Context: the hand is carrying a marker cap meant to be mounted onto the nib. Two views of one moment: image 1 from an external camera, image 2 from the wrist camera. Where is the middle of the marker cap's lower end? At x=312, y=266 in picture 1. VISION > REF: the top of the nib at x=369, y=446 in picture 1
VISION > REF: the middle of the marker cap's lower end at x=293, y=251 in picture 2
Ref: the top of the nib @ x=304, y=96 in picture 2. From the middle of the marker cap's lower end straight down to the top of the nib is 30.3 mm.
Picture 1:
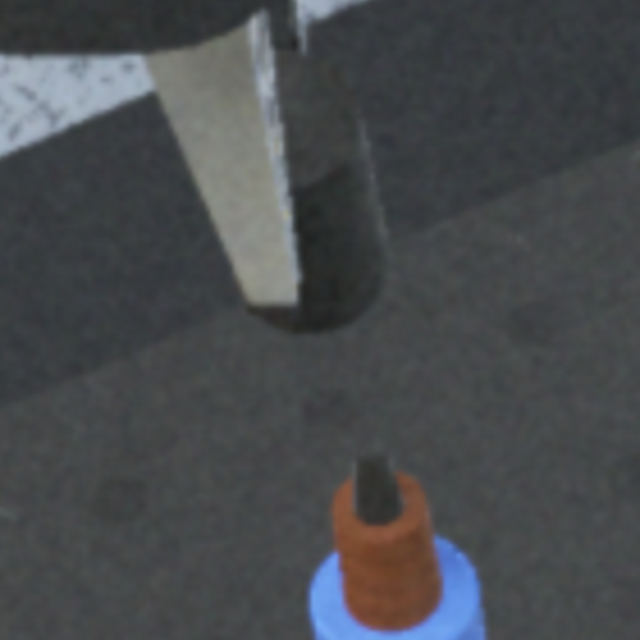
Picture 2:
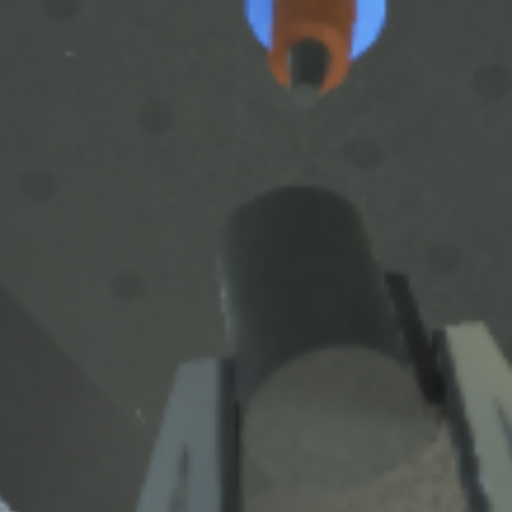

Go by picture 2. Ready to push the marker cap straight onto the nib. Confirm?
Not yet. Tilt the marker cap's tail end 11° left and 2° to the far side, pivoting on its leading end. Shift the marker cap 0.7 mm left and 2.6 mm to the near side. Then push it straight on.
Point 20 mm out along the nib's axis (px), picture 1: x=349, y=328
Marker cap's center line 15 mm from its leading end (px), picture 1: x=295, y=193
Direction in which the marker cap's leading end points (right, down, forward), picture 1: [0.05, 0.40, 0.92]
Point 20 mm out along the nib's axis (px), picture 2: x=295, y=180
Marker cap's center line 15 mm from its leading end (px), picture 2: x=313, y=331
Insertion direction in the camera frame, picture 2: [0.02, -0.47, 0.88]
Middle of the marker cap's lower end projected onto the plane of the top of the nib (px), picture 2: x=308, y=115
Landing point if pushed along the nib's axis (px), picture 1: x=344, y=448
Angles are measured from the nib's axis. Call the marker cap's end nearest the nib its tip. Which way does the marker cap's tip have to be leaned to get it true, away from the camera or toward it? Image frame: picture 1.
Toward
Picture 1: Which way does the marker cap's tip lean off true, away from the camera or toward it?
Away
